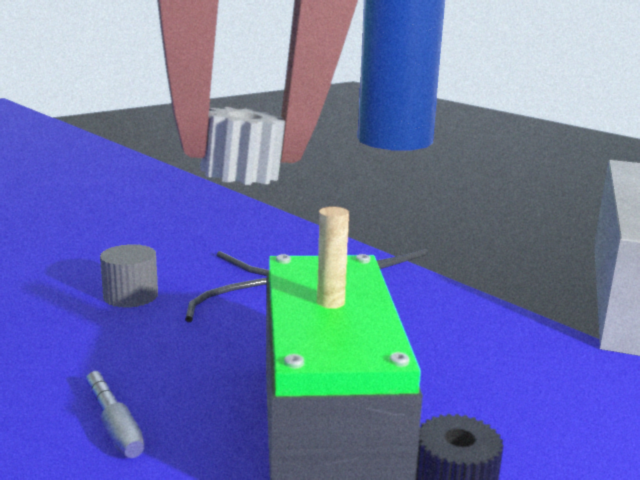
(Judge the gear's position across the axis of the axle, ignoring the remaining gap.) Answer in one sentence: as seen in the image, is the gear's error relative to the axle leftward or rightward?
Its error is leftward.
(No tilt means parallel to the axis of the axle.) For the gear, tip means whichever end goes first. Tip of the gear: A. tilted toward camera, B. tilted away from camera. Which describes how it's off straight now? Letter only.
A
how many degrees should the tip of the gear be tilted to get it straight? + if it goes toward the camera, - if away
-2°
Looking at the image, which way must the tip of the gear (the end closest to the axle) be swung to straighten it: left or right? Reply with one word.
right
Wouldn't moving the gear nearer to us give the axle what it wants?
Yes
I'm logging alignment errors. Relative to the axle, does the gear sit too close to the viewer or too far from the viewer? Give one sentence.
It sits too far from the viewer.
